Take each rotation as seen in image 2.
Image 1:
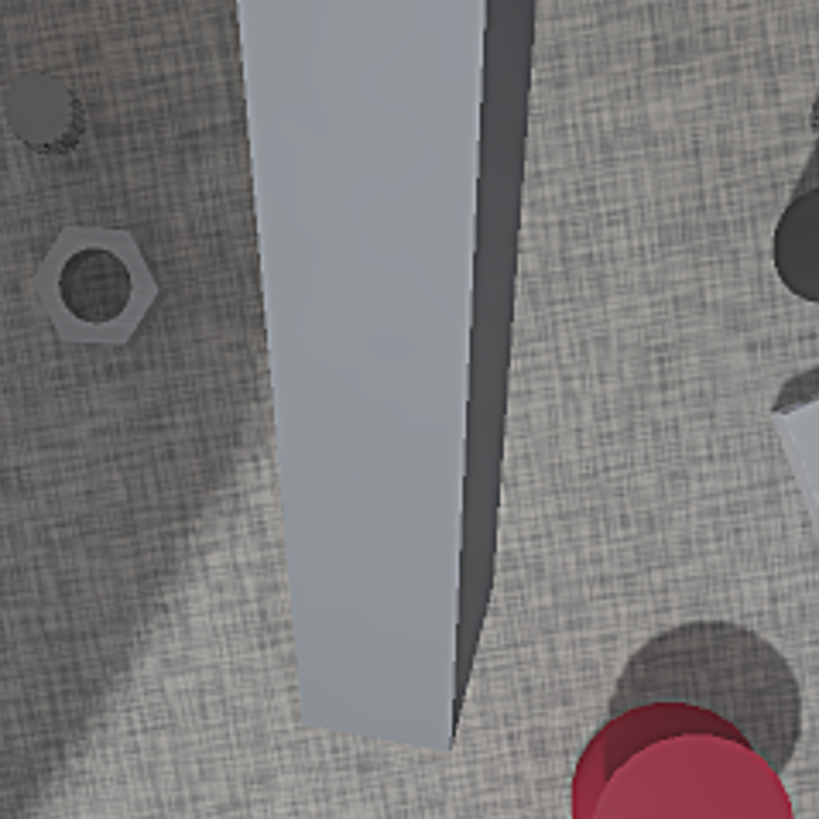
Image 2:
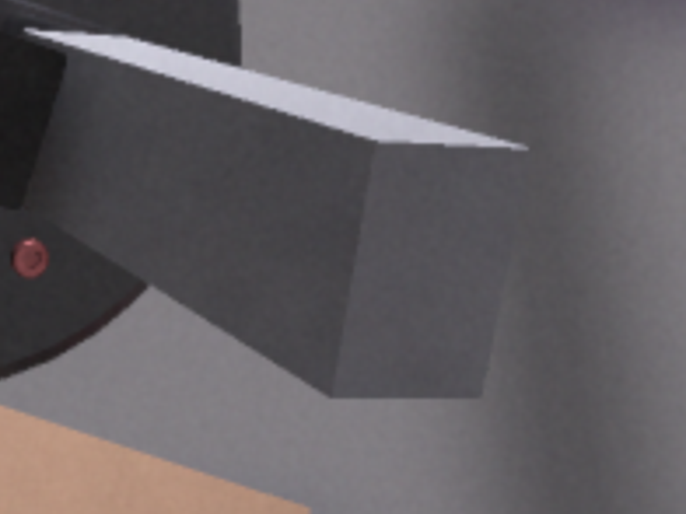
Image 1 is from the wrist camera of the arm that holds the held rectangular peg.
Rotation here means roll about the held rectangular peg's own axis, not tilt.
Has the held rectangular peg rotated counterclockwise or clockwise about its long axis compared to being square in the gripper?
counterclockwise
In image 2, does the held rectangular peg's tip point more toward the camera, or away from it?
toward
